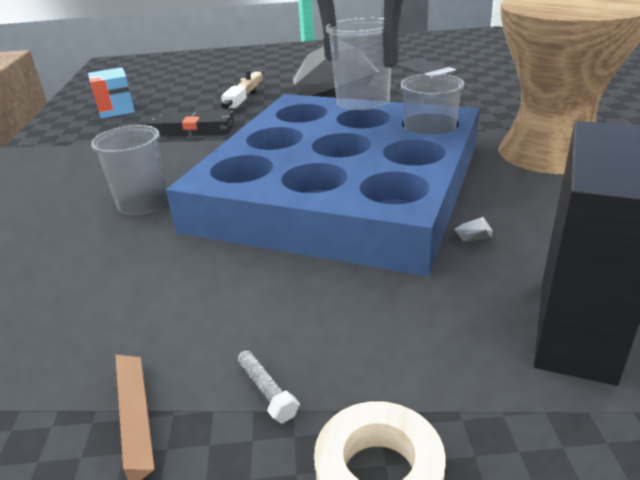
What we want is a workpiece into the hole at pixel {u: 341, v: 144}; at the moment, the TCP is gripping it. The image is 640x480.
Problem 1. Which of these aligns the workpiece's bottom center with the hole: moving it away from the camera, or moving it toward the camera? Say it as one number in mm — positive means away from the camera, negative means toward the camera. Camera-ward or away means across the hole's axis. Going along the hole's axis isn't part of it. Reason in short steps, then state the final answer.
Bottom at [363, 101], hole at [341, 144]
Gap along the axis ≈ 22.7 mm
Pushed straight in, it lands at [363, 138]
Its miss has a component of 5.1 px away from the camera
Scale that way ≈ 0.68 px/mm
Offset = 5.1 / 0.68 = 7.5 mm
Answer: -7.5
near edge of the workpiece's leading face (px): [363, 109]
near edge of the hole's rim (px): [341, 157]
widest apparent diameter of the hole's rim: 60 px
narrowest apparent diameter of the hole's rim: 24 px
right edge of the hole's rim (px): [371, 143]
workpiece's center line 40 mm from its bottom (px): [360, 28]
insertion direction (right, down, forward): [0.06, 0.83, 0.55]
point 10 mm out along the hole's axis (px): [340, 128]
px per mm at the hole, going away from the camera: 0.7
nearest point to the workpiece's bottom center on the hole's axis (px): [339, 107]
